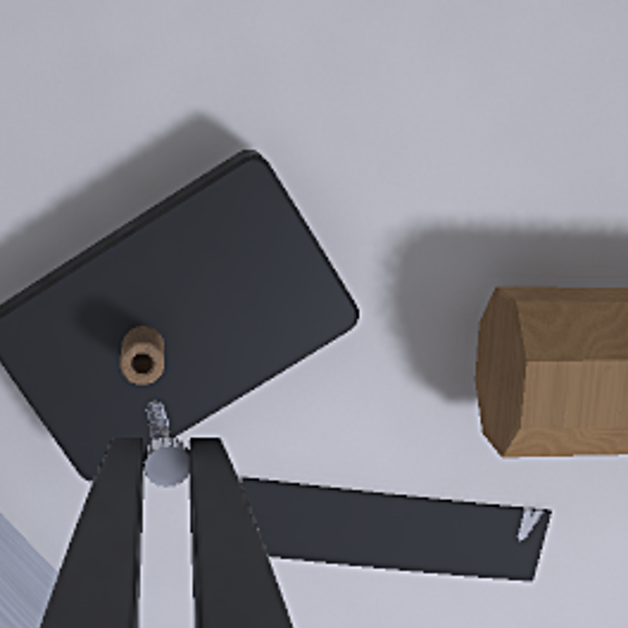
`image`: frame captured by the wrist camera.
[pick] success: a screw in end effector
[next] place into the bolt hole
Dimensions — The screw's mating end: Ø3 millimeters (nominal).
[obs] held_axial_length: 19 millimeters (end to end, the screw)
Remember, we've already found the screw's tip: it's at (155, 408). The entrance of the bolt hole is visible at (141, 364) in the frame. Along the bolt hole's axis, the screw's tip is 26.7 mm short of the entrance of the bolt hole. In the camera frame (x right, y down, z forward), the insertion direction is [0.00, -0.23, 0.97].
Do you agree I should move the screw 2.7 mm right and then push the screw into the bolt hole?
Not yet. That move goes the wrong way. Tilt the screw's tail end 7° left and 8° toward the camera, pivoting on its tip. Move the screw 2.7 mm left. Then push it straight in.
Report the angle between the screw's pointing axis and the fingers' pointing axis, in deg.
7°
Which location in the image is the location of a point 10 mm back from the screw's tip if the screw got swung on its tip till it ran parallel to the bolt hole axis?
(154, 429)
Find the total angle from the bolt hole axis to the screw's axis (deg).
11°
